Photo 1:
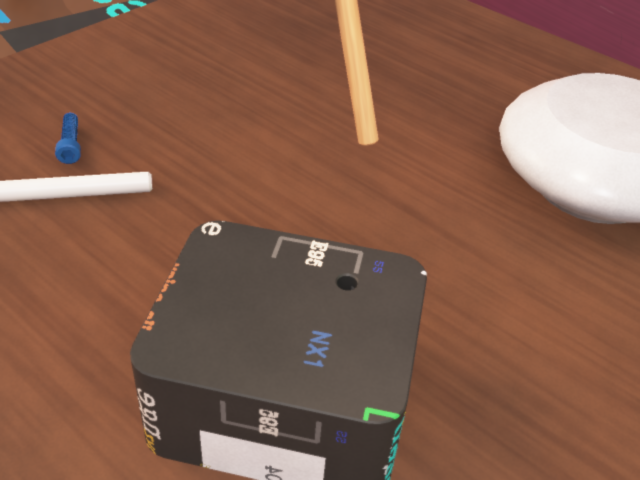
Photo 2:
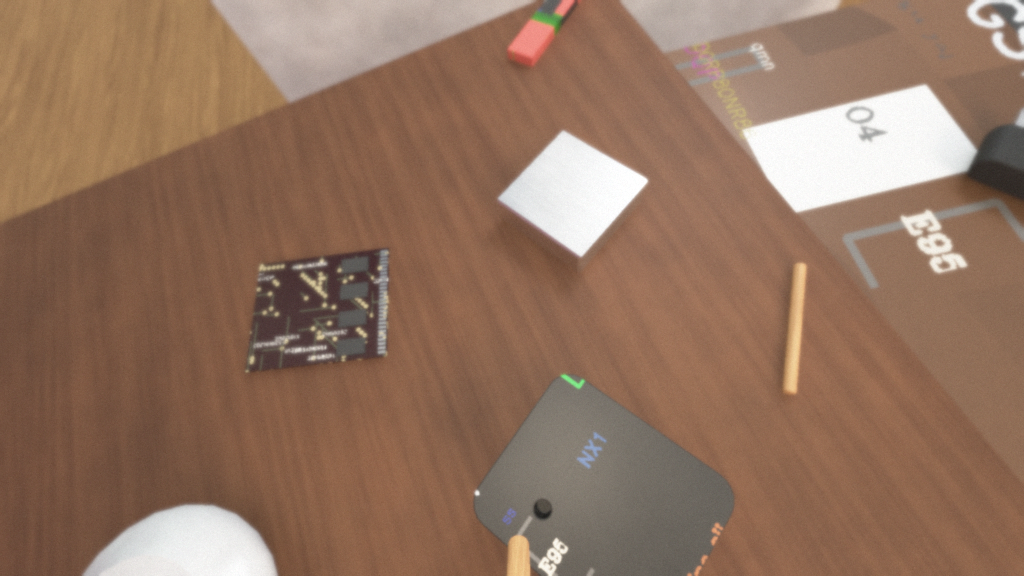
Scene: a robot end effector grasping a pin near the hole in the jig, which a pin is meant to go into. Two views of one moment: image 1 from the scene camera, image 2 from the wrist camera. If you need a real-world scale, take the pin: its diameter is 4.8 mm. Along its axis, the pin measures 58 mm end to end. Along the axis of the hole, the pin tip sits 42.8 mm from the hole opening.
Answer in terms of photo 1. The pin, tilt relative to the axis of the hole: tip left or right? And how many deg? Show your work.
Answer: Tip at [368, 142]
30 mm back along its center line: [348, 14]
If it were straight, that would be at [382, 25]
The difference has a component of 36.1 px left
At about 4.64 px/mm, that's 36.1 / 4.64 = 7.8 mm
Its rear end leans asin(7.8 / 30) = 15° that way, so its tip points right
Answer: 15 degrees right
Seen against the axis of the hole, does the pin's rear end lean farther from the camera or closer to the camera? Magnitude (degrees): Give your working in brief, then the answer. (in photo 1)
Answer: If it were straight, the pin would be seen about 55° from end-on
It's seen about 72° from end-on
Its rear end leans 72 - 55 = 17° farther from the camera, so its tip points closer to the camera
Answer: 17 degrees farther
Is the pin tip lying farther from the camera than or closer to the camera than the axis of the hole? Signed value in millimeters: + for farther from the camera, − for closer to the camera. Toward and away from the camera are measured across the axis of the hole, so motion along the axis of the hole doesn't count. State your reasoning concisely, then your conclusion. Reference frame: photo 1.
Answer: Tip at [368, 142], hole at [347, 281]
Gap along the axis ≈ 42.8 mm
Pushed straight in, it lands at [353, 270]
Its miss has a component of 12.2 px farther from the camera
Scale that way ≈ 2.58 px/mm
Offset = 12.2 / 2.58 = 4.7 mm
Answer: 4.7
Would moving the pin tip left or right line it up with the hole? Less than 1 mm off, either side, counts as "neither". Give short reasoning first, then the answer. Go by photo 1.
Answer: Tip at [368, 142], hole at [347, 281]
Gap along the axis ≈ 42.8 mm
Pushed straight in, it lands at [353, 270]
Its miss has a component of 4.9 px right
Scale that way ≈ 3.65 px/mm
Offset = 4.9 / 3.65 = 1.3 mm
Answer: left
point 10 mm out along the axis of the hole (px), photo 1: [350, 255]
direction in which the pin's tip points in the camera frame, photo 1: [0.18, 0.89, 0.42]
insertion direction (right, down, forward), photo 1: [-0.06, 0.74, 0.67]
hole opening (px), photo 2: [542, 509]
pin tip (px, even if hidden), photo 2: [518, 544]
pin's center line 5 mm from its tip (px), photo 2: [518, 557]
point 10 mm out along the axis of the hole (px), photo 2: [540, 513]
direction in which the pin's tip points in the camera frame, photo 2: [0.02, 0.01, 1.00]
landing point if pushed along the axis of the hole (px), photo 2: [531, 521]
